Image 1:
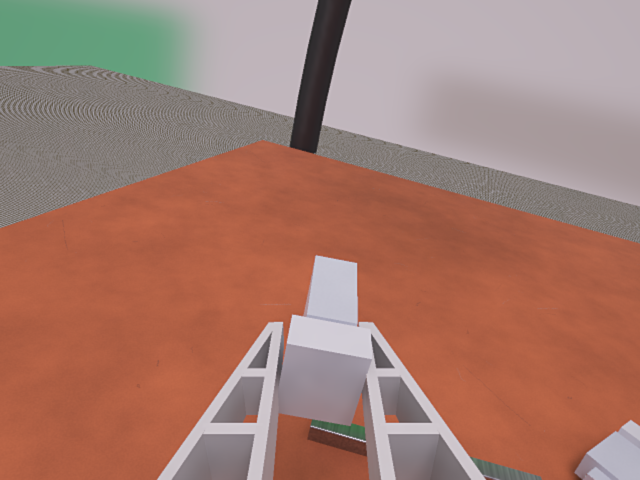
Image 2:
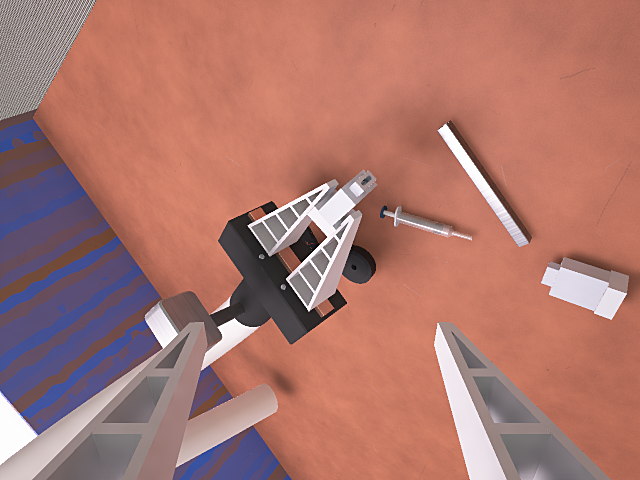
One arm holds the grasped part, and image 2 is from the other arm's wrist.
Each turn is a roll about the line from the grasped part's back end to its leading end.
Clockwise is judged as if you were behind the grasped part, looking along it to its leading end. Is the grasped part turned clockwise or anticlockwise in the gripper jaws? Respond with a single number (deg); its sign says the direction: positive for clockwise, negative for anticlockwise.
10.2
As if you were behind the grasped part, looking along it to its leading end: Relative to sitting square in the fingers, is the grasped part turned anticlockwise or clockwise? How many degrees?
clockwise, 10.2 deg
